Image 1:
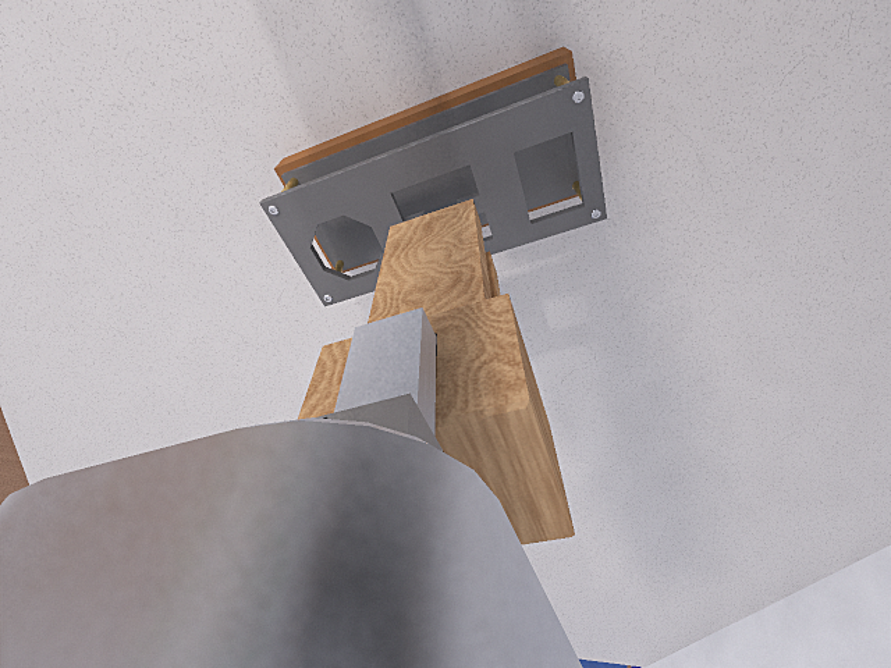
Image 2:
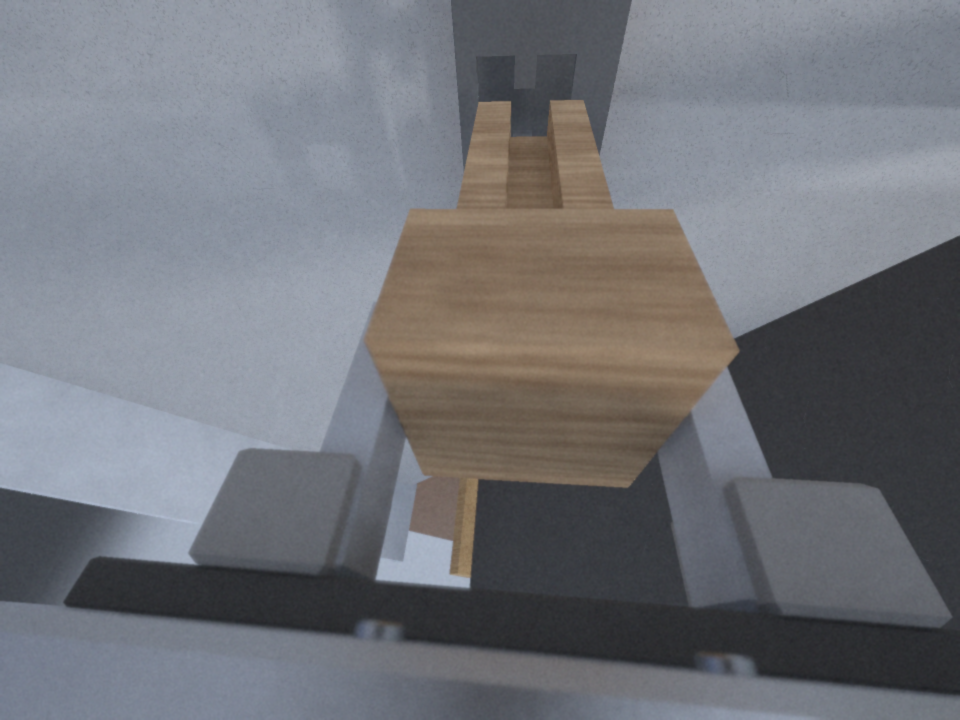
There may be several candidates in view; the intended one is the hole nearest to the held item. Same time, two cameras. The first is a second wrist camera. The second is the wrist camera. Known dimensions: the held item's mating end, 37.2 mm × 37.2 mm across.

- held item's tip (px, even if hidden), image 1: [445, 249]
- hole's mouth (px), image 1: [443, 217]
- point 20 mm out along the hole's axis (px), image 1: [443, 234]
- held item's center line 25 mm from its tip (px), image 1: [445, 278]
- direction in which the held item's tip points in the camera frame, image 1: [0.01, -0.62, 0.79]
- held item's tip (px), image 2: [527, 154]
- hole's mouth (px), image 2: [523, 112]
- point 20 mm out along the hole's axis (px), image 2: [523, 130]
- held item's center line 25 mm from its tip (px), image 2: [527, 185]
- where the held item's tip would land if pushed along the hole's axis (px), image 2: [527, 115]
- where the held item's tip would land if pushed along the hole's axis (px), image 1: [444, 213]
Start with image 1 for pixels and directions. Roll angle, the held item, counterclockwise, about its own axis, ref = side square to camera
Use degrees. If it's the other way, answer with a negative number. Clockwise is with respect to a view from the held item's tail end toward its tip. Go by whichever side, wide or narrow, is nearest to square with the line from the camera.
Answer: 19.7
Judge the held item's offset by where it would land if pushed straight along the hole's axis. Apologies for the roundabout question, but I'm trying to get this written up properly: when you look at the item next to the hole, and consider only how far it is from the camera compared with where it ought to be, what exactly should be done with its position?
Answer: Move it farther from the camera
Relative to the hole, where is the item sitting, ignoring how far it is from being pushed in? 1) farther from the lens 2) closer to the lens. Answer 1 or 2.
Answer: 2
